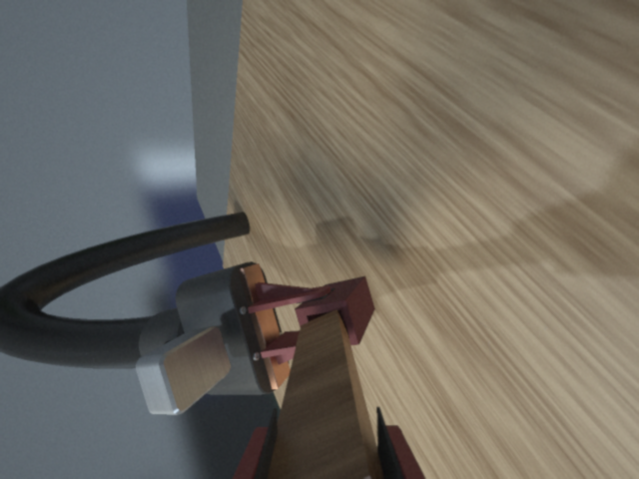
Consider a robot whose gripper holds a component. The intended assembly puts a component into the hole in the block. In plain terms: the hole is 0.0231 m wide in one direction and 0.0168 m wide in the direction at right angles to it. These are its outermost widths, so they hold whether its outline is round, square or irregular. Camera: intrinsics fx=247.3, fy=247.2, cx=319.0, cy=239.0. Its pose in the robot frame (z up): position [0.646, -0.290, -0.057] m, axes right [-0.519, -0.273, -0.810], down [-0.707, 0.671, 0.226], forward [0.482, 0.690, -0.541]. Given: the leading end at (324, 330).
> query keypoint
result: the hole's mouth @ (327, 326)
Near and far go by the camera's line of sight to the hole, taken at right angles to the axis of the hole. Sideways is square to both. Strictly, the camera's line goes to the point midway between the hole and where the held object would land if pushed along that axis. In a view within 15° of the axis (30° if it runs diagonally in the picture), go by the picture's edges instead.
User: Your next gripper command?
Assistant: Swing the component's tail end 13.7° left and 17.0° farther from the camera, pivoting on its leading end. Twist it 7.2° clockwise, as seen from its tail end. Then push it straight in.
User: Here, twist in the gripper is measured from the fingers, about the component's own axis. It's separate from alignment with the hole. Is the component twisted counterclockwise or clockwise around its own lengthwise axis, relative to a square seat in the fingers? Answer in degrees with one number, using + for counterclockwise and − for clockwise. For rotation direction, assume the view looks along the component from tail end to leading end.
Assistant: 22.3
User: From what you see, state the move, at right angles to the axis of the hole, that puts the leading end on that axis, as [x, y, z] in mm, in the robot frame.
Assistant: [0.1, -0.1, 0.0]
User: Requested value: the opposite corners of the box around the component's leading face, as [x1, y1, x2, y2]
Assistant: [300, 309, 348, 351]
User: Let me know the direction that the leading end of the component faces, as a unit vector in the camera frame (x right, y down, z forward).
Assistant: [0.01, -0.02, 1.00]
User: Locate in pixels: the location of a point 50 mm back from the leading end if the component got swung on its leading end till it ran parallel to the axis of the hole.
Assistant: (278, 388)
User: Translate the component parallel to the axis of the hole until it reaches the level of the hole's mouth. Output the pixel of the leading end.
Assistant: (327, 326)
